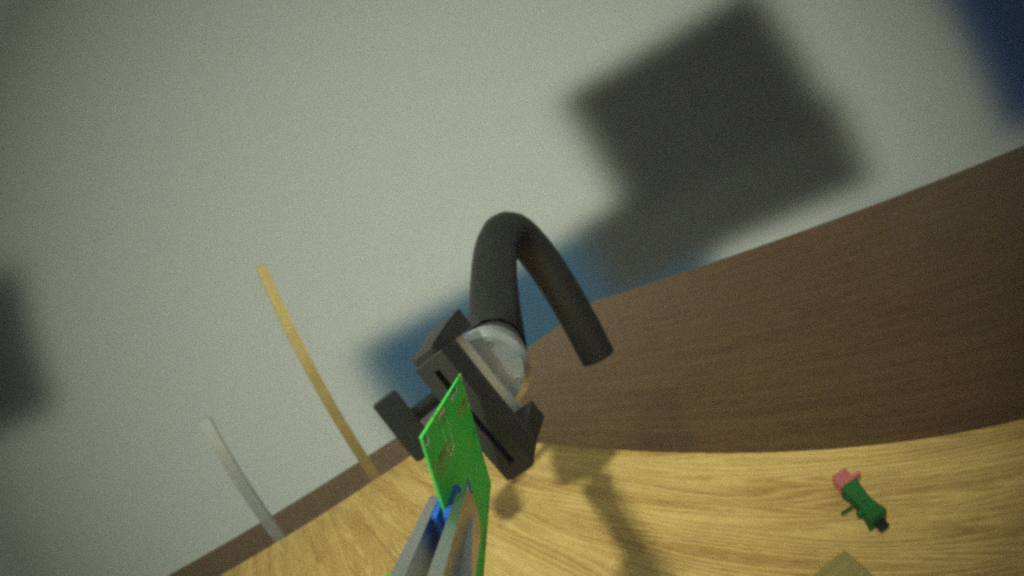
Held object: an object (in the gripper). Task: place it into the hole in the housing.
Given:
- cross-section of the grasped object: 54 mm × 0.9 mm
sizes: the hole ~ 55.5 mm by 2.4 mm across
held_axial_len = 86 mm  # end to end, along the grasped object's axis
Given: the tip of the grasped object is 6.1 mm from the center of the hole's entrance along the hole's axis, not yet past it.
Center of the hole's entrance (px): (475, 418)
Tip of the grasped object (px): (475, 430)
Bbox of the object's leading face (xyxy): [460, 376, 490, 480]
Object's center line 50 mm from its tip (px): (464, 476)
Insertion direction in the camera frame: [0.01, 0.01, 1.00]
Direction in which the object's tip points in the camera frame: [-0.01, 0.03, 1.00]
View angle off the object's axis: 19°
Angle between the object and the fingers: 3°
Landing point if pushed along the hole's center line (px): (476, 426)
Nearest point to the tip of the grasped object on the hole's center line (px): (473, 422)
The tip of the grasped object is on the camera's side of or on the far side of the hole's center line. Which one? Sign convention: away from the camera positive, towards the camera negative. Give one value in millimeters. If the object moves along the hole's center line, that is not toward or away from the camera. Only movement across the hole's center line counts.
3
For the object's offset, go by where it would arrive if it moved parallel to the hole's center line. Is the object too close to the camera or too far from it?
Too far
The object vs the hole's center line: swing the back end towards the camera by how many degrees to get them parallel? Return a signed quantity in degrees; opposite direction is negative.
-1
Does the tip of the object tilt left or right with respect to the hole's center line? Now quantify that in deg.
Left, 1°
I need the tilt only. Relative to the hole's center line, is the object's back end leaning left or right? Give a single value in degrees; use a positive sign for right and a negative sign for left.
1
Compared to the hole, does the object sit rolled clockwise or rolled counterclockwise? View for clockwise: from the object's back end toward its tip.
Clockwise
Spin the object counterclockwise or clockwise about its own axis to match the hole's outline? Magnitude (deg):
Counterclockwise, 25°
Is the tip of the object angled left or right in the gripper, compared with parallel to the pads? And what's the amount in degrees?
Left, 2°
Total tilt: 1°
